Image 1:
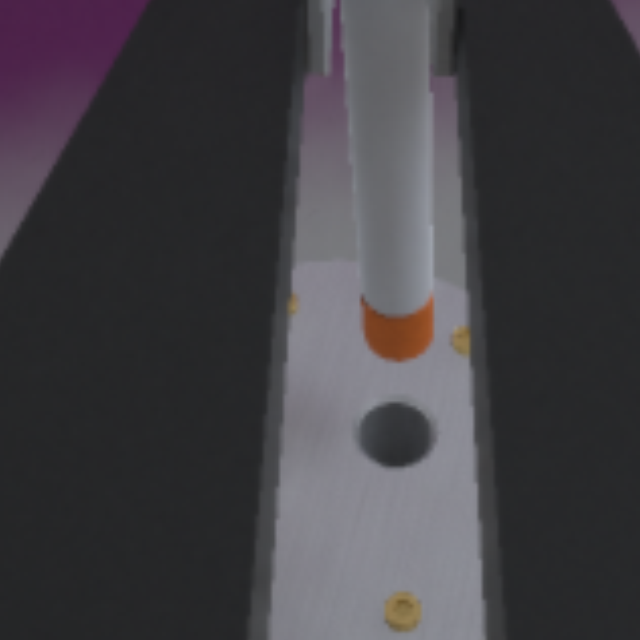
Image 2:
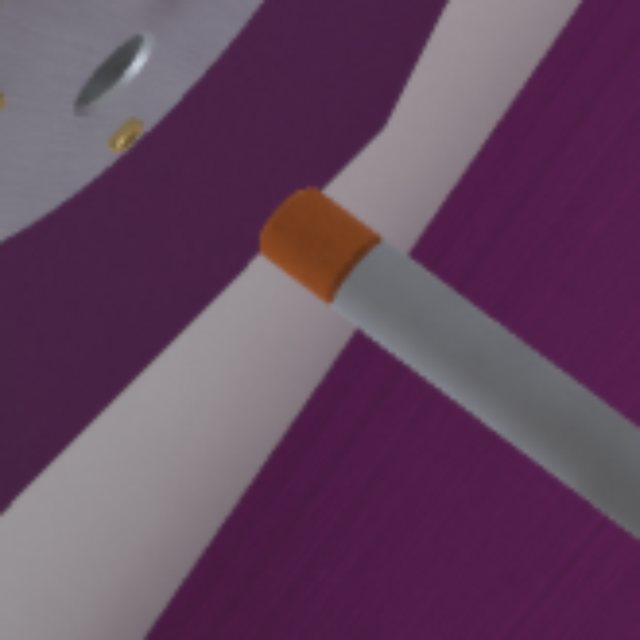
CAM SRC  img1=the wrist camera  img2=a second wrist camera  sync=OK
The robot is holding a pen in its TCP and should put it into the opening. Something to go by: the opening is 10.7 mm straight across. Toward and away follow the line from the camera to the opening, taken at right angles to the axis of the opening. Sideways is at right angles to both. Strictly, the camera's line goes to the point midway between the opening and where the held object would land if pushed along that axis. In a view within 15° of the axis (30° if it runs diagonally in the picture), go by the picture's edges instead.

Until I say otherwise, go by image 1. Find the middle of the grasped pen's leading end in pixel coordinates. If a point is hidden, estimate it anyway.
(398, 334)

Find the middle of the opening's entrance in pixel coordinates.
(395, 430)

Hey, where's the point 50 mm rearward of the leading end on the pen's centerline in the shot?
(388, 83)

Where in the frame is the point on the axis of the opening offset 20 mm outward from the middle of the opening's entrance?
(396, 341)

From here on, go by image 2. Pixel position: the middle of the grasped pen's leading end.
(282, 216)

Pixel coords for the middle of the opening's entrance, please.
(114, 74)

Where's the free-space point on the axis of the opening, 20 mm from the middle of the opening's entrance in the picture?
(251, 175)

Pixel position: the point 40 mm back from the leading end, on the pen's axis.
(561, 424)

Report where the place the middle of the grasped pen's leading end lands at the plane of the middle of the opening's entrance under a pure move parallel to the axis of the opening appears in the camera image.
(97, 78)

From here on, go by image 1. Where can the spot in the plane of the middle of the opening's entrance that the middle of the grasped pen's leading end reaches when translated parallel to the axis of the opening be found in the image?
(396, 453)

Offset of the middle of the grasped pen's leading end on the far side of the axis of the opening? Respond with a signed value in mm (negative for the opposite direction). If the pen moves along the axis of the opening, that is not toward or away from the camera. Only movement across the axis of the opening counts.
-3.8

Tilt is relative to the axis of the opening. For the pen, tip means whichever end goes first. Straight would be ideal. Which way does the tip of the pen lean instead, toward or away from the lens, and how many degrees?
Away from the lens, 6°

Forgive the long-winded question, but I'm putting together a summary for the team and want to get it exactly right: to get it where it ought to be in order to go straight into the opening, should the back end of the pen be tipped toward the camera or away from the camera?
Away

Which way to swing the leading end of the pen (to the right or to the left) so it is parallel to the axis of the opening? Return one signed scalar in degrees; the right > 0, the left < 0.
-2

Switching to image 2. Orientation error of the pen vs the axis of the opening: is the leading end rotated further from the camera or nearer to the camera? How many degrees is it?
further, 6 deg

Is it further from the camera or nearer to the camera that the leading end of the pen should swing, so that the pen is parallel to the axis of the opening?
nearer
